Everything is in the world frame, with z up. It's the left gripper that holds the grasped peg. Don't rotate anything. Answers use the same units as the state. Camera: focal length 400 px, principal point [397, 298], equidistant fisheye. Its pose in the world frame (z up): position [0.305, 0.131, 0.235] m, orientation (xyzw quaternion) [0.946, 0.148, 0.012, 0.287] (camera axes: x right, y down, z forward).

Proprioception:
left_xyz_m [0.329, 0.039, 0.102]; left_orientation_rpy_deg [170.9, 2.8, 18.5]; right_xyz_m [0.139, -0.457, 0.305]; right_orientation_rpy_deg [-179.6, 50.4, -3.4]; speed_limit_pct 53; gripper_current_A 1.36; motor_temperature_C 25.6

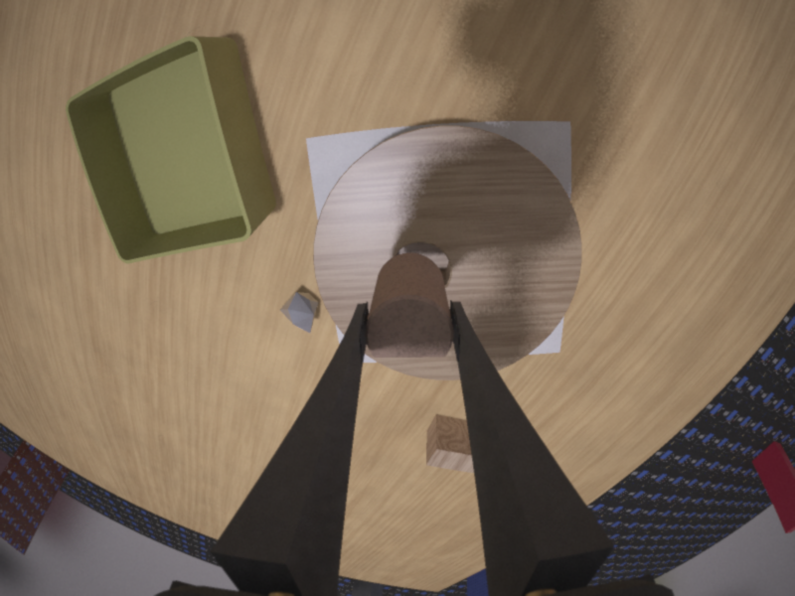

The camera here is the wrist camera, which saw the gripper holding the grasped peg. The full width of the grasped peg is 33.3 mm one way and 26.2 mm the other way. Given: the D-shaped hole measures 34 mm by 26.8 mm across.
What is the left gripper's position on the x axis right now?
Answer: 0.329 m
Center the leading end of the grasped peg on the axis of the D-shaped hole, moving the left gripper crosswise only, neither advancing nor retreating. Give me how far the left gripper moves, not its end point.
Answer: [0.006, -0.002, 0.001]
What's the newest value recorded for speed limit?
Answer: 53%
